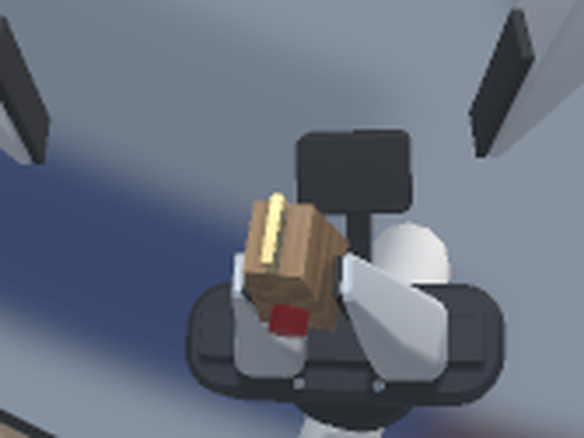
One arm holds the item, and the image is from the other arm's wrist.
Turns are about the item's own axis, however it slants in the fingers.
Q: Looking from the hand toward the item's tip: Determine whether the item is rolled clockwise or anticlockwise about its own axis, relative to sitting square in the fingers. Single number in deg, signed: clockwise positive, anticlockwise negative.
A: -5

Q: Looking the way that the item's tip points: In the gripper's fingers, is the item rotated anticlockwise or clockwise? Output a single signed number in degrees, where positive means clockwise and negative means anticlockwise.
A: -5

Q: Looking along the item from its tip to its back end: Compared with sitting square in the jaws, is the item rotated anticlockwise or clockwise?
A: Clockwise
